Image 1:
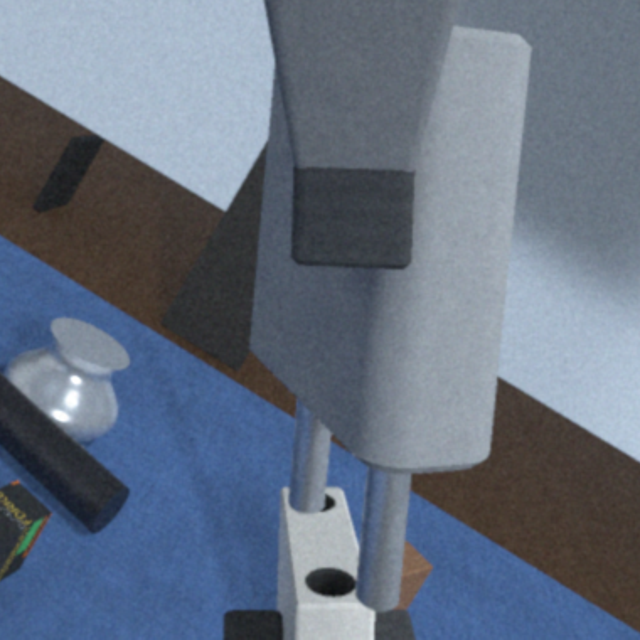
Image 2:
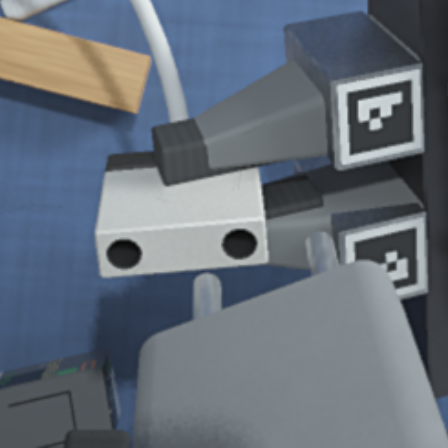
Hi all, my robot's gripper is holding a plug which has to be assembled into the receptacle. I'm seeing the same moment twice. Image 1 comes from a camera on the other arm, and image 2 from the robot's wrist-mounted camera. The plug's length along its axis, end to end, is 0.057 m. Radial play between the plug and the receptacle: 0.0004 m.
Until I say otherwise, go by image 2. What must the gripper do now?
Tilt the plug's rear end 4 deg further from the camera, pivoting on its leading end. Turn it 17 deg clockwise, as seen from its rear end. Move the plug 13 mm to the left and 1 mm further from the camera. Then slide it straight in.

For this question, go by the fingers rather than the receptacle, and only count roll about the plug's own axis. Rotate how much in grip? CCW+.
-24°

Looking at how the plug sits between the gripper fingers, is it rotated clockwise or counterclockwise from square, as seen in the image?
Counterclockwise
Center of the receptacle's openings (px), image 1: x=321, y=538
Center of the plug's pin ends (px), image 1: x=337, y=550
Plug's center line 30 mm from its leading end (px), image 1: x=362, y=282
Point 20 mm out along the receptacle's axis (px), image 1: x=326, y=381
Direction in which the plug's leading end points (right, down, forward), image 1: [-0.09, 0.99, 0.05]
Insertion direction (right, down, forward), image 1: [-0.03, 1.00, 0.05]
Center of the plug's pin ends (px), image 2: x=262, y=263
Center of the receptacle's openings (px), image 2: x=181, y=249
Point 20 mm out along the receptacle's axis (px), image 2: x=180, y=337
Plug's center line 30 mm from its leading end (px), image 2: x=280, y=403
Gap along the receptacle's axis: 6 mm
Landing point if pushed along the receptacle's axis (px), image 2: x=260, y=241
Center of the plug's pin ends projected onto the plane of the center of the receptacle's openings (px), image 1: x=336, y=599
